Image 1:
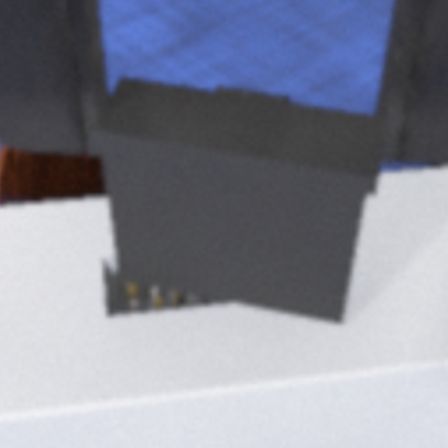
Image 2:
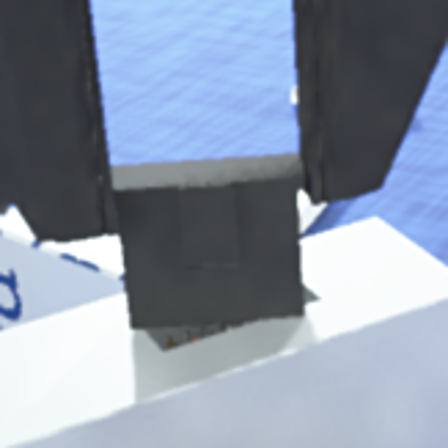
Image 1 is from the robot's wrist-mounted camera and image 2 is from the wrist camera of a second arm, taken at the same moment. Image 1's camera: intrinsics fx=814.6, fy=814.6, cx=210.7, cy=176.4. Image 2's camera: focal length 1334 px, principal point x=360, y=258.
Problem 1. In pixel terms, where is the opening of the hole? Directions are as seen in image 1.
x=216, y=274
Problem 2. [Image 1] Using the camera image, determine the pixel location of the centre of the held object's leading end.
x=235, y=275
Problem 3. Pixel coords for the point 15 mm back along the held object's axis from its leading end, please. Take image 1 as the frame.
x=239, y=169
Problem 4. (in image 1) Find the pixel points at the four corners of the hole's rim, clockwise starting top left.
x=100, y=257, x=316, y=236, x=335, y=292, x=105, y=317
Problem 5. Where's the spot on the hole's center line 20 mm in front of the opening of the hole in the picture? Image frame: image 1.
x=224, y=126
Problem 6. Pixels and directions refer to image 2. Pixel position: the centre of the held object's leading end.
x=217, y=310
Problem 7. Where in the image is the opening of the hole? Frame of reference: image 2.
x=232, y=312
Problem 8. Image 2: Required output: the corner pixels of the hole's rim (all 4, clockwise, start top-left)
x=140, y=325, x=296, y=276, x=323, y=299, x=163, y=352
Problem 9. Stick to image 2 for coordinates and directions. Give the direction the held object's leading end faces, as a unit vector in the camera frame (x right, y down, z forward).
[0.02, 0.89, 0.46]
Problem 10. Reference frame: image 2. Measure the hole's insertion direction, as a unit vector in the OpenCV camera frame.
[0.05, 0.88, 0.47]
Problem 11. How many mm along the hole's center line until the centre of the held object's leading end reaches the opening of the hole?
0.5 mm
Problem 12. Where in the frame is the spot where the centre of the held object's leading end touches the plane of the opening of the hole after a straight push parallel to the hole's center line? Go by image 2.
x=217, y=314
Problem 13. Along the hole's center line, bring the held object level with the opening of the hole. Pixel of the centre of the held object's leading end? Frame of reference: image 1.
x=235, y=279
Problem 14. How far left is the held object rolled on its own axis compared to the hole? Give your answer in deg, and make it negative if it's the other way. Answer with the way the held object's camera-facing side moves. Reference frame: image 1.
23.3
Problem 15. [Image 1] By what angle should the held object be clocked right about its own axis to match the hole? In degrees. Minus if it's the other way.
23.3
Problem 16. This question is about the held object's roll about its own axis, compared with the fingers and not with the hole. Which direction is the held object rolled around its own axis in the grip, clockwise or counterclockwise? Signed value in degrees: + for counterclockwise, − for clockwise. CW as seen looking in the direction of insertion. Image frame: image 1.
-11.5
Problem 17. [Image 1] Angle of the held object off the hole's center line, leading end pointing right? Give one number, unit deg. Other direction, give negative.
1.8
